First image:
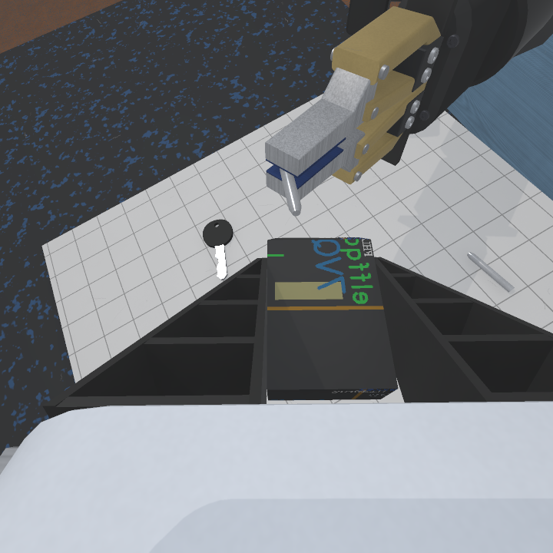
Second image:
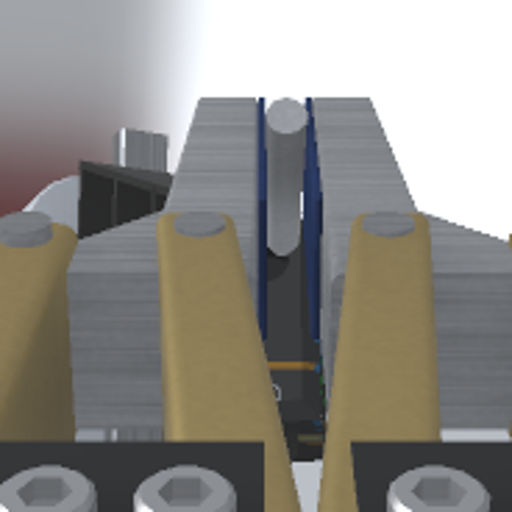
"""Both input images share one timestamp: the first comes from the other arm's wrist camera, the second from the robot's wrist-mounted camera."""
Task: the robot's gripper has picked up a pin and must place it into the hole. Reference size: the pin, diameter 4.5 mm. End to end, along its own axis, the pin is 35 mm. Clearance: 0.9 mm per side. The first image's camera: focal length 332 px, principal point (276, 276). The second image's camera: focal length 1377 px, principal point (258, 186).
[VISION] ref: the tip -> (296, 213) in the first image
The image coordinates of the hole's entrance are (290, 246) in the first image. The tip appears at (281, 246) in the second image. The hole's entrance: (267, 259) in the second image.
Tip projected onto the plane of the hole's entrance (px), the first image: (298, 252)
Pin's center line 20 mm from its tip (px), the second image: (284, 176)
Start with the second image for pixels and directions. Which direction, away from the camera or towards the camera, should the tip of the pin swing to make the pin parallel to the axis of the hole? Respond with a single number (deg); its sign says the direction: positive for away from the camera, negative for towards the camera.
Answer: 7
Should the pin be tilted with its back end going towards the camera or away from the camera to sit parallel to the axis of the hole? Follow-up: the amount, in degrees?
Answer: 7 degrees towards
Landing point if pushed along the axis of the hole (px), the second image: (288, 277)
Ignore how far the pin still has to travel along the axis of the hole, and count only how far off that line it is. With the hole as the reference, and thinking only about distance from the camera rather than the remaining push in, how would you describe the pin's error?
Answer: Closer to the camera than the target
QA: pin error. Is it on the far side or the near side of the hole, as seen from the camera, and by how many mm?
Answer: Near side, 3 mm
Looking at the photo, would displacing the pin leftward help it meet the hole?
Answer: Yes
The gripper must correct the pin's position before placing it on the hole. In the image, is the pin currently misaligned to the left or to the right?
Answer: To the right
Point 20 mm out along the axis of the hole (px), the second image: (256, 216)
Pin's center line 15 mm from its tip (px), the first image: (289, 183)
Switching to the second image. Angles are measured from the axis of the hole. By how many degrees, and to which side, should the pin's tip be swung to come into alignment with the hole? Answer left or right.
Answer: 6 degrees, right
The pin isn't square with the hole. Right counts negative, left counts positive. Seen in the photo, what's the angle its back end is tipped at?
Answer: -6°
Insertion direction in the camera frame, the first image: [0.01, 0.87, -0.49]
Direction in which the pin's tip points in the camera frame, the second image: [0.00, 0.45, 0.89]
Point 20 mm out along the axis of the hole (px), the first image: (288, 197)
